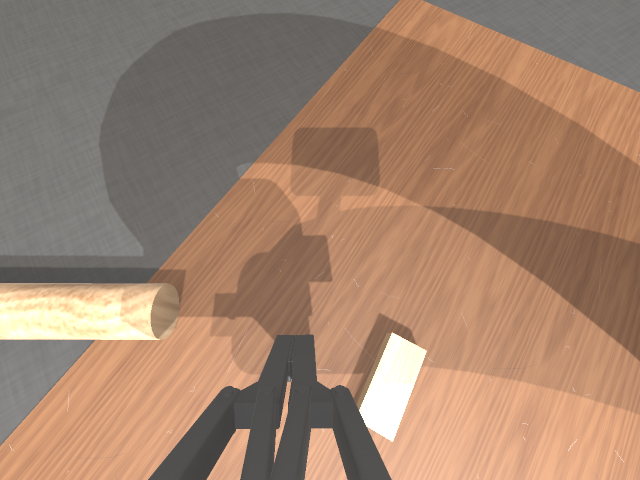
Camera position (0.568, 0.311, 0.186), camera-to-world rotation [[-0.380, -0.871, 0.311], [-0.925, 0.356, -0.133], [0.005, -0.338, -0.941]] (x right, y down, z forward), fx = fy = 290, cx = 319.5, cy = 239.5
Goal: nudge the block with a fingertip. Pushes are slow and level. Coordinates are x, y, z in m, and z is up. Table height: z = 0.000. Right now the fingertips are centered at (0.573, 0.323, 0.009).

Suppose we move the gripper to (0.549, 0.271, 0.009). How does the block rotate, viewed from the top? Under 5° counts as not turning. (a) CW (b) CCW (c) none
a

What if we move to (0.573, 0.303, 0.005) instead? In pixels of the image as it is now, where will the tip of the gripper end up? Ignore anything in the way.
(327, 329)
